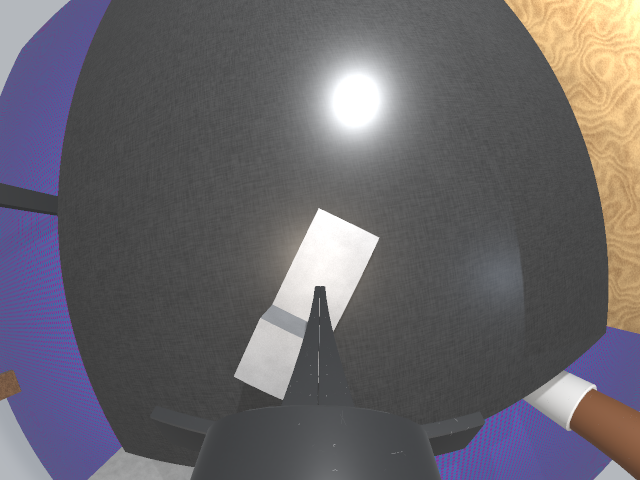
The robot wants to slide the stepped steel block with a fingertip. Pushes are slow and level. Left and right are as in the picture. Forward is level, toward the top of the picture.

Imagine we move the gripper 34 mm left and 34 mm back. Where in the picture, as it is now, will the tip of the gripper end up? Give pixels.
(273, 334)

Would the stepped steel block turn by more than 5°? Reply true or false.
true
